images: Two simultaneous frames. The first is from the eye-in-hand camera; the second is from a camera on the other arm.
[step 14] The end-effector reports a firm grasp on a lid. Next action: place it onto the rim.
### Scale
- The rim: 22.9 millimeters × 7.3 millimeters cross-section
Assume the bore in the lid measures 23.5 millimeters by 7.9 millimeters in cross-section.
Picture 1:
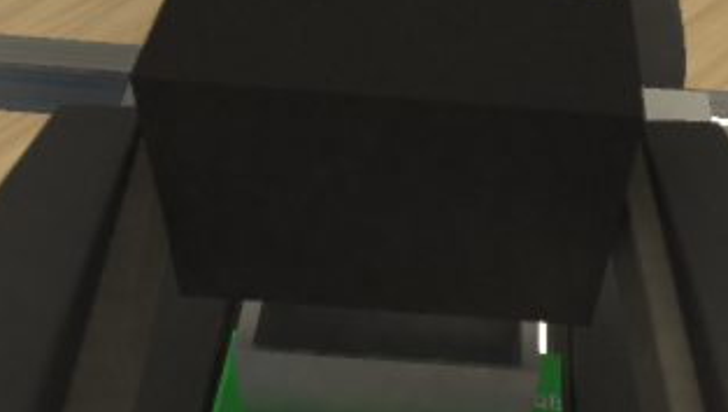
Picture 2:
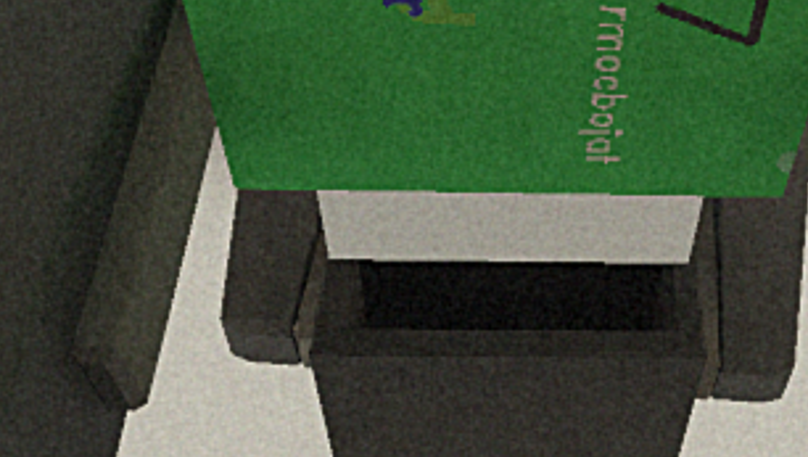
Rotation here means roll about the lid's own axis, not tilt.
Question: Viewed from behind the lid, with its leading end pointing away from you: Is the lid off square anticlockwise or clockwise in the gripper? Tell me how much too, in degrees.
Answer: clockwise, 5 deg
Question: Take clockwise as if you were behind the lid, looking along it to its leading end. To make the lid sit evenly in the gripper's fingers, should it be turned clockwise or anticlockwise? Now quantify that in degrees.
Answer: anticlockwise, 5 deg
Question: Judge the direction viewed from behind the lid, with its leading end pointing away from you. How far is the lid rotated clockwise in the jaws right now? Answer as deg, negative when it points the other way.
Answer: 5
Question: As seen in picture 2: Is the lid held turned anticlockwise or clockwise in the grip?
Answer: anticlockwise
